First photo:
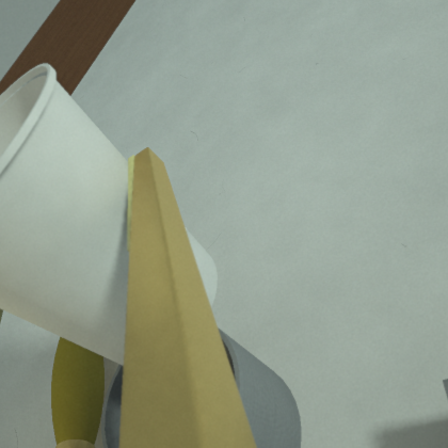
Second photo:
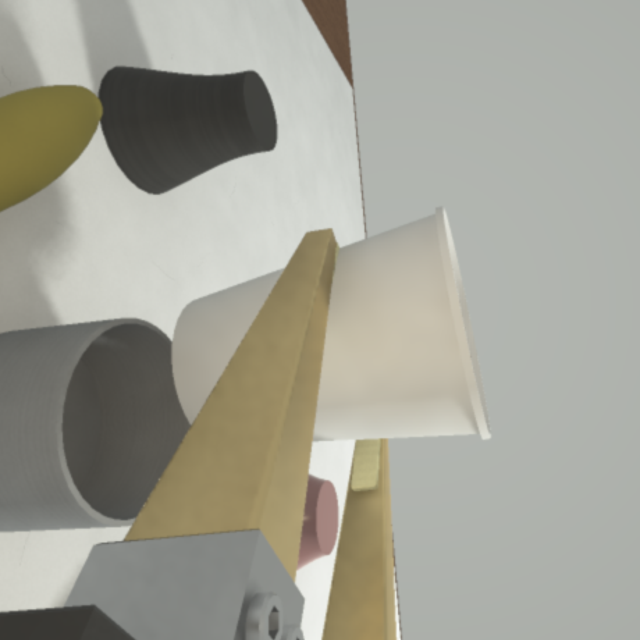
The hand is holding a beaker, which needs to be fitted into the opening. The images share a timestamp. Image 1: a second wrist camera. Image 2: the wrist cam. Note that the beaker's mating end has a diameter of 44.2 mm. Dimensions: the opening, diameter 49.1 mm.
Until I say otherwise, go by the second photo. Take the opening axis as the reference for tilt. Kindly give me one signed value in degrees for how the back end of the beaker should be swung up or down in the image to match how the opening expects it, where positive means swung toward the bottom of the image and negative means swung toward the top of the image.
+5.5°
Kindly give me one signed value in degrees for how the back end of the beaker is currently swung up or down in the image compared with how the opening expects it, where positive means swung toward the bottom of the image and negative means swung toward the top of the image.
-5.5°
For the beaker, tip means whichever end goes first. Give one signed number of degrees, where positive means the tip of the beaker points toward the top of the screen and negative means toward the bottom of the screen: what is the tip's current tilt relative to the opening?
-5.5
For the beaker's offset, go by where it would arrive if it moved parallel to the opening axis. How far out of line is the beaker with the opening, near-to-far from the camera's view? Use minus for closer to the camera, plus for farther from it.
+23.4 mm
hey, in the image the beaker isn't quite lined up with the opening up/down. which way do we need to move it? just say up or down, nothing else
down
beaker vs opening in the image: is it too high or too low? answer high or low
high
